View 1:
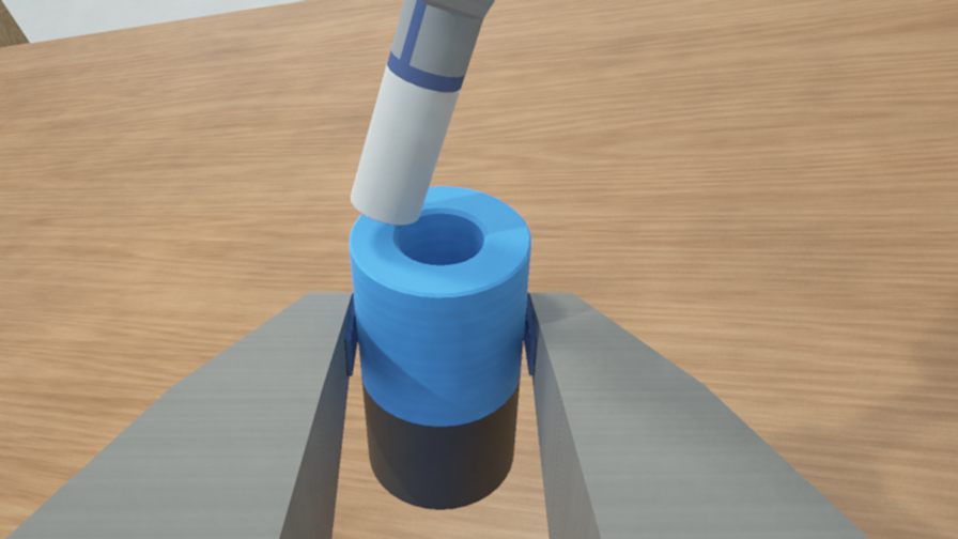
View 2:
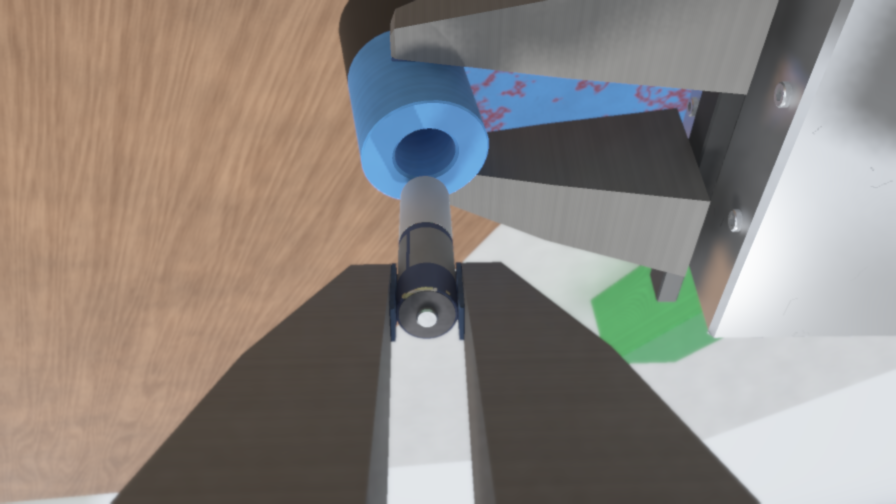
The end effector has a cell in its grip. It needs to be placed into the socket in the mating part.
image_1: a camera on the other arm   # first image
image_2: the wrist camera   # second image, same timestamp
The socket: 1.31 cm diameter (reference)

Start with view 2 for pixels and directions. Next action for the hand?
Swing the cell's tail end 5° right and 18° away from the camera, pivoting on its tip. Shift the cell 2.4 mm right and 7.9 mm towards the camera. Then guide it straight in.
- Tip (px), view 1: (384, 208)
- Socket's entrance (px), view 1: (440, 235)
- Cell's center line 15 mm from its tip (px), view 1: (412, 115)
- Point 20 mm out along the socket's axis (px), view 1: (440, 116)
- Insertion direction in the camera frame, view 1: [-0.02, 0.77, 0.64]
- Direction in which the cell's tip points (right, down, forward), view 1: [-0.31, 0.82, 0.48]
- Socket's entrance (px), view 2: (425, 154)
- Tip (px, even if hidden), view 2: (424, 197)
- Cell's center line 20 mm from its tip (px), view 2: (425, 243)
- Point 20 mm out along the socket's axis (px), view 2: (443, 220)
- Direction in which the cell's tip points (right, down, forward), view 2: [-0.03, -0.51, 0.86]
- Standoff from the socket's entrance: 4.2 mm
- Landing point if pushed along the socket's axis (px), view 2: (421, 184)
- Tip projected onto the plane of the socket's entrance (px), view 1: (386, 231)
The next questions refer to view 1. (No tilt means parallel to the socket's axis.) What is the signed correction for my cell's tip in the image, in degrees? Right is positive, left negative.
17°
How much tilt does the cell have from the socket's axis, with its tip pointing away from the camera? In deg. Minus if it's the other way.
-8
